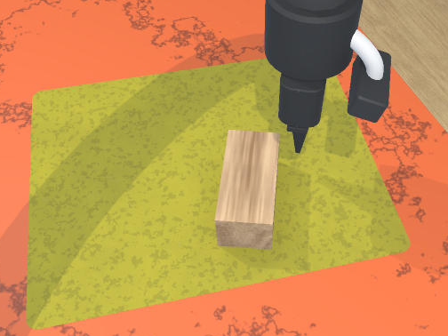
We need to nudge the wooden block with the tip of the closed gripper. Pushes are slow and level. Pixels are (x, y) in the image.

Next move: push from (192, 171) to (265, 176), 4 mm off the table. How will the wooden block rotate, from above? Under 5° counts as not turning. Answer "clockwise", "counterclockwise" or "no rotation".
clockwise
